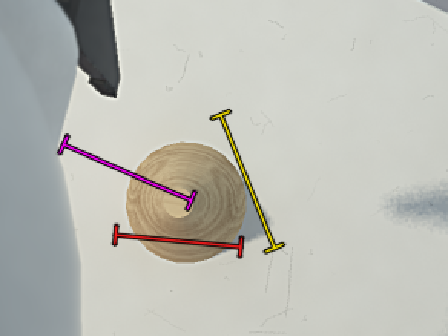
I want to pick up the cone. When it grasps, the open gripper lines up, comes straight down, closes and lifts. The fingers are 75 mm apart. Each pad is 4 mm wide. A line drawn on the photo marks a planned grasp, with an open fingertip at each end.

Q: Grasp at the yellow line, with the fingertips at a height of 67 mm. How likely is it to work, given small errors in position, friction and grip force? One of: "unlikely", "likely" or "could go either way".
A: unlikely
